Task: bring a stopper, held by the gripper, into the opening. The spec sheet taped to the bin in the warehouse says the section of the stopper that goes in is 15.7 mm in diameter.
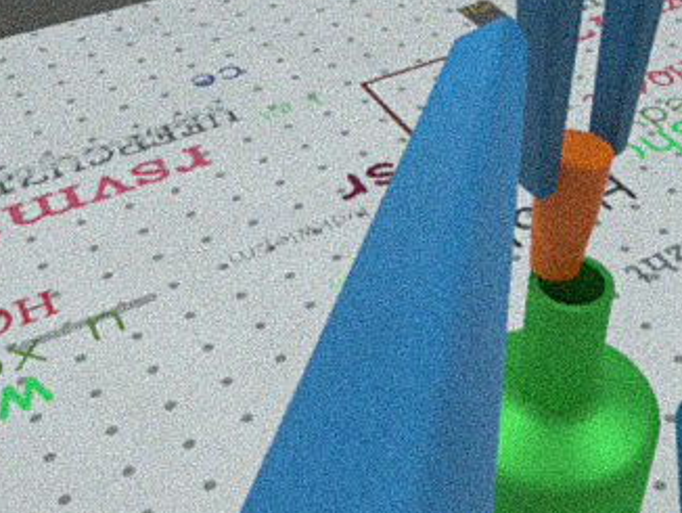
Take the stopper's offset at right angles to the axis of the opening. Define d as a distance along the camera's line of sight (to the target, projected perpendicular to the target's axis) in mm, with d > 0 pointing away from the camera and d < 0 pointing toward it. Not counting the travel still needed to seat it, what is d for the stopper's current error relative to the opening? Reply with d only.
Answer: 3.3
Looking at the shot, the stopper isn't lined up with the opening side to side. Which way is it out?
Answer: Left
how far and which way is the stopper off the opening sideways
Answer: 4.8 mm left
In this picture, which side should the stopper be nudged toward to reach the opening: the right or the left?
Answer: It should be nudged toward the right.
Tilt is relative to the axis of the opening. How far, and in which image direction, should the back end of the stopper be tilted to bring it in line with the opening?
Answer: 3° to the left
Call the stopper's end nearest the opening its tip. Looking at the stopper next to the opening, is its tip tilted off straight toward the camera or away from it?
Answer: Its tip is tilted off toward the camera.
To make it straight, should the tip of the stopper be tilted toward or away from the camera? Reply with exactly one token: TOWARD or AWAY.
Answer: AWAY
